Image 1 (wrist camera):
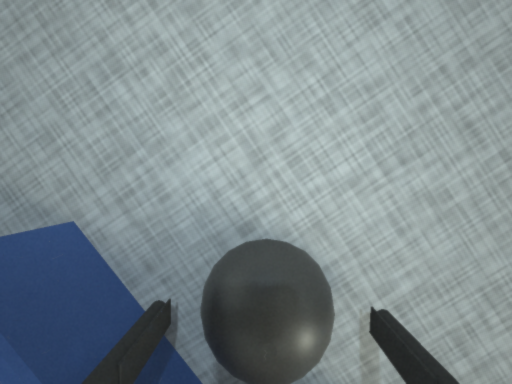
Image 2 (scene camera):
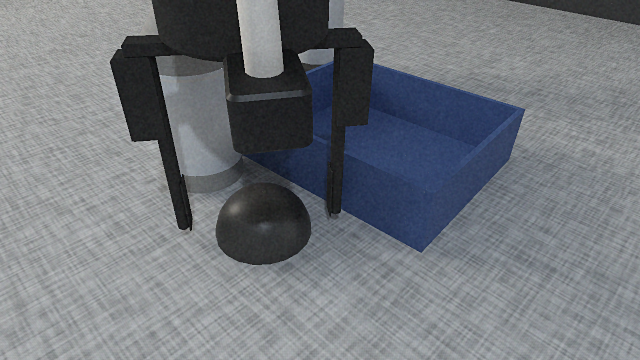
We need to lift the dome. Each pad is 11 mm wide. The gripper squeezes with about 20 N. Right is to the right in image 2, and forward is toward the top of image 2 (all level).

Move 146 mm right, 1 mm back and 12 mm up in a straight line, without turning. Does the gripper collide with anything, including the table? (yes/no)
yes
